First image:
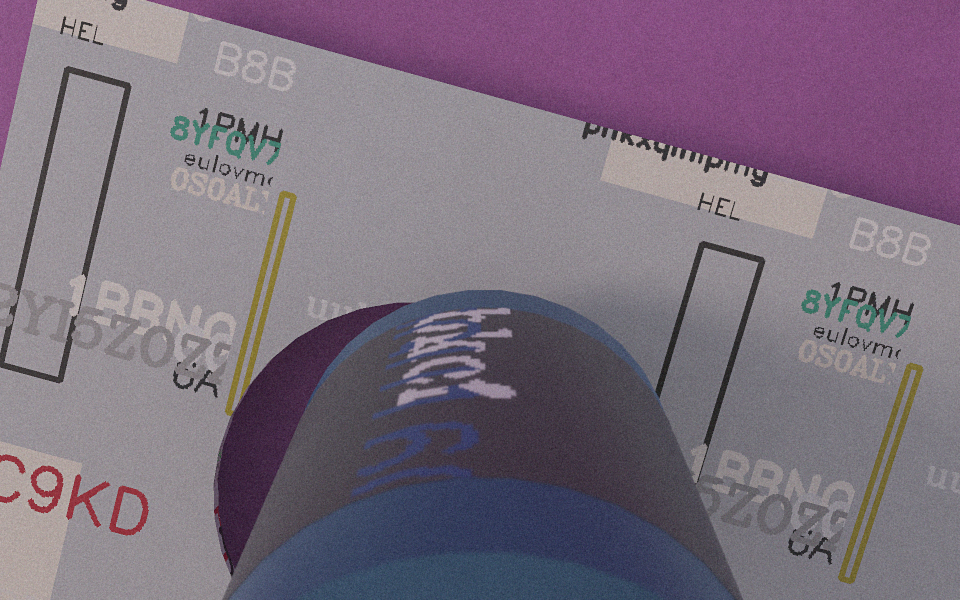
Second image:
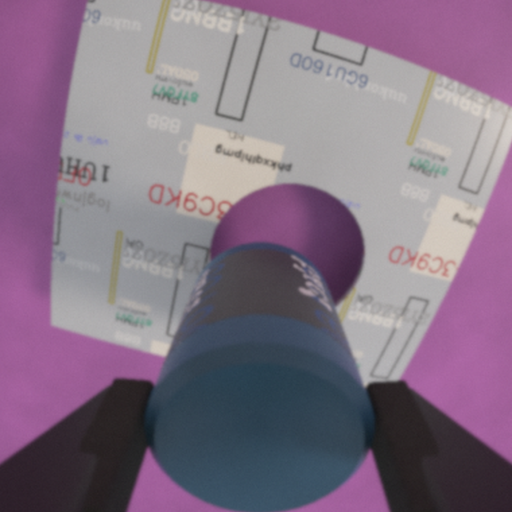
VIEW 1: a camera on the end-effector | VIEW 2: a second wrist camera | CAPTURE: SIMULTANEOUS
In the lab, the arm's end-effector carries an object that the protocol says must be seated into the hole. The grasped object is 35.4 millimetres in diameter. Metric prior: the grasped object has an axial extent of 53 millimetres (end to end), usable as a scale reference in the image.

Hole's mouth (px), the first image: (414, 502)
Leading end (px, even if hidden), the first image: (484, 462)
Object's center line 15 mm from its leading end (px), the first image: (483, 535)
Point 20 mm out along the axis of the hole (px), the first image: (398, 568)
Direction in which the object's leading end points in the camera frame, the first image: [0.01, -0.27, 0.96]
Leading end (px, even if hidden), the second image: (260, 306)
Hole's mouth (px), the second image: (288, 259)
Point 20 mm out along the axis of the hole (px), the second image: (293, 297)
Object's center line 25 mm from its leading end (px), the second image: (260, 355)
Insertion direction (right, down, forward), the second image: [0.00, -0.41, 0.91]
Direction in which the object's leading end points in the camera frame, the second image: [0.01, -0.27, 0.96]
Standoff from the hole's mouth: 11.9 mm
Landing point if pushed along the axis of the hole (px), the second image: (260, 283)
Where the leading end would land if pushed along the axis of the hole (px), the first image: (485, 433)
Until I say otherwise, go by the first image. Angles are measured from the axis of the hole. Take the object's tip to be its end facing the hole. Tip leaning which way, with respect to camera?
Toward the camera.
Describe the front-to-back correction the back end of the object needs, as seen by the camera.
Leaning toward the camera
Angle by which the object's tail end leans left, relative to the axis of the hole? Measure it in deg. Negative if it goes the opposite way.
-2
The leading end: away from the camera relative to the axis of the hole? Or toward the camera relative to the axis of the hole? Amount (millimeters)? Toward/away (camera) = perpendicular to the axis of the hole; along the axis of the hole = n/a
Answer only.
8.7 mm toward
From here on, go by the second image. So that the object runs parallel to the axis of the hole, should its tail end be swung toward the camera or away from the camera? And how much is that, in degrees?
9° away
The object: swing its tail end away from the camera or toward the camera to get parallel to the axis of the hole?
Away
